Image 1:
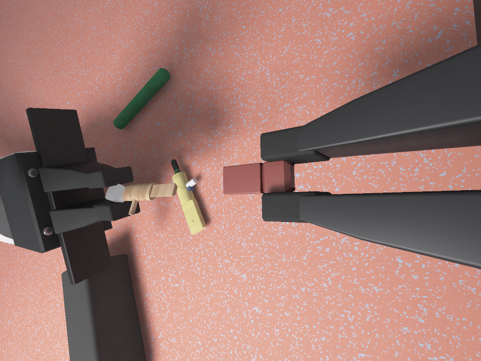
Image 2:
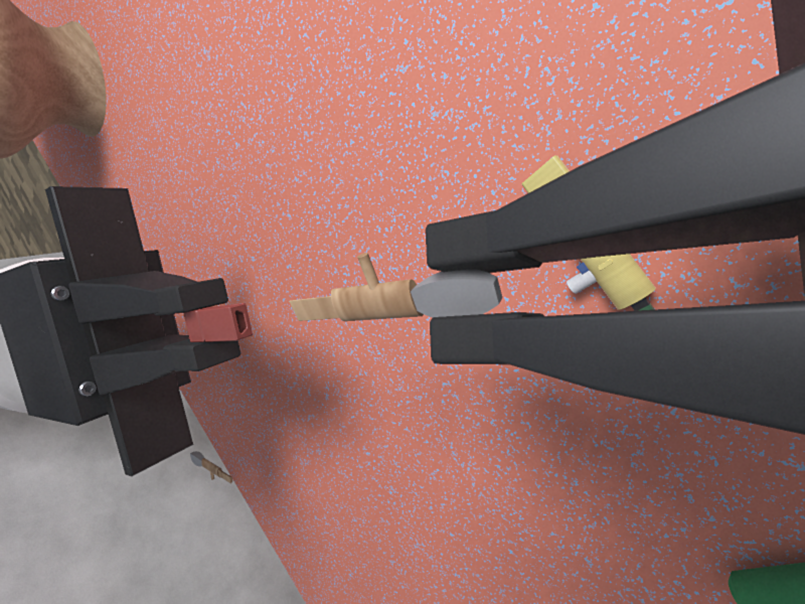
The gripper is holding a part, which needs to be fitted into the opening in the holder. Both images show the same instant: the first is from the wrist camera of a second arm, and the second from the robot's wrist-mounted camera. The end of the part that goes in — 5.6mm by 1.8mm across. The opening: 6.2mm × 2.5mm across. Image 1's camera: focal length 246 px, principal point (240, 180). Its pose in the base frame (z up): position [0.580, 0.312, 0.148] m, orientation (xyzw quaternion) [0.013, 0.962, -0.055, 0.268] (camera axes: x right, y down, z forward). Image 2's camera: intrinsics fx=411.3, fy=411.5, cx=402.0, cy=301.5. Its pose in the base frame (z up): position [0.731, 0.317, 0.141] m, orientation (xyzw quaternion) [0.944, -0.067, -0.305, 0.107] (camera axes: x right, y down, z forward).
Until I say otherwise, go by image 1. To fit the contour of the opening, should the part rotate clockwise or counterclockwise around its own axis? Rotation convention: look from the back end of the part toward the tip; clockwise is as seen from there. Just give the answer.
clockwise
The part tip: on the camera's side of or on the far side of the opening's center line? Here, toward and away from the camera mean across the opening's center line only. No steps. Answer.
camera's side
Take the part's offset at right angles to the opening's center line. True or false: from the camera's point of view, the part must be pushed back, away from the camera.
True
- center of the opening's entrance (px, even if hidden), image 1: (227, 181)
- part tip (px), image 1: (175, 190)
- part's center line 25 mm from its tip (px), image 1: (137, 192)
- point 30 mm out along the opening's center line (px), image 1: (170, 185)
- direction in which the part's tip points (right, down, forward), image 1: [0.83, -0.06, -0.56]
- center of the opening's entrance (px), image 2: (241, 321)
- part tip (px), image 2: (296, 309)
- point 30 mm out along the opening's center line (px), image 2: (320, 315)
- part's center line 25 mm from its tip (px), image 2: (380, 301)
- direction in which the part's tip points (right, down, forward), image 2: [-0.84, 0.07, 0.54]
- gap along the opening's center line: 25 mm
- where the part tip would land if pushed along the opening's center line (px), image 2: (233, 315)
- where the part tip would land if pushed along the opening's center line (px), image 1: (223, 187)
